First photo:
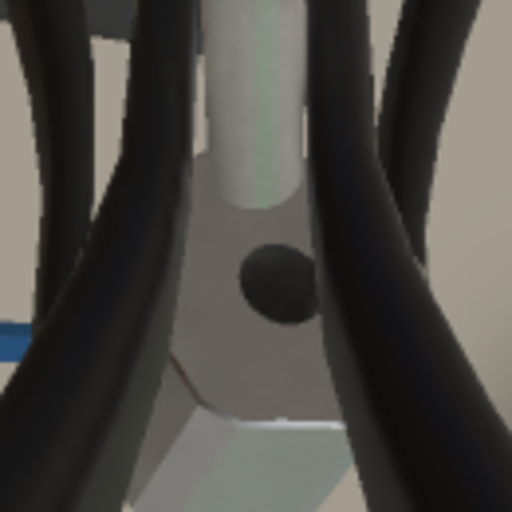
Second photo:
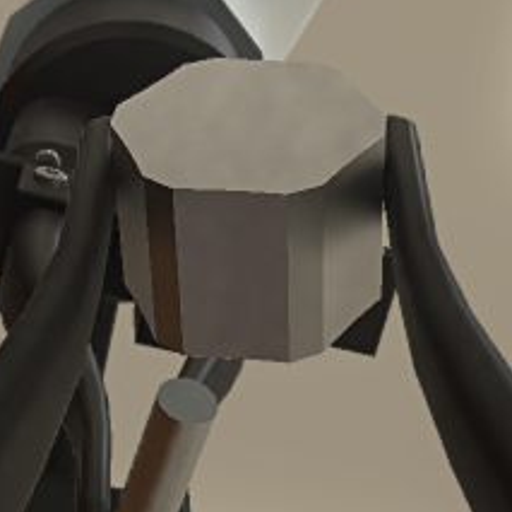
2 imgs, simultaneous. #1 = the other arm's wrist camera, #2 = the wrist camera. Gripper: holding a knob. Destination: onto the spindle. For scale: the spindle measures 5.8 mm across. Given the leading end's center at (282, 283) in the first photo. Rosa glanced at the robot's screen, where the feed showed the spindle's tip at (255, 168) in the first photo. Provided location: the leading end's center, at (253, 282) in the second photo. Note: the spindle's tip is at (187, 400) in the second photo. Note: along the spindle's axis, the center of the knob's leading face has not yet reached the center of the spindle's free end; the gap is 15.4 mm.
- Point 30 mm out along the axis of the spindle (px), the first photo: (258, 393)
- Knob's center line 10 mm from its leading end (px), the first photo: (237, 353)
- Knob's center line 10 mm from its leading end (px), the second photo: (250, 185)
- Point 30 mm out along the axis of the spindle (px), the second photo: (285, 136)
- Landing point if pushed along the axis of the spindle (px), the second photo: (205, 409)
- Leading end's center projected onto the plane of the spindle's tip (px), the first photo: (283, 158)
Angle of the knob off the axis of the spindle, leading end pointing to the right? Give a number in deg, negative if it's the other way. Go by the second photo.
18.1
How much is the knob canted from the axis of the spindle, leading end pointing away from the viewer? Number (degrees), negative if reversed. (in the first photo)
0.9
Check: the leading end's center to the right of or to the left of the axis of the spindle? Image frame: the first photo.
Right
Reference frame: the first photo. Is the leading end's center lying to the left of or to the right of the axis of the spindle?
Right
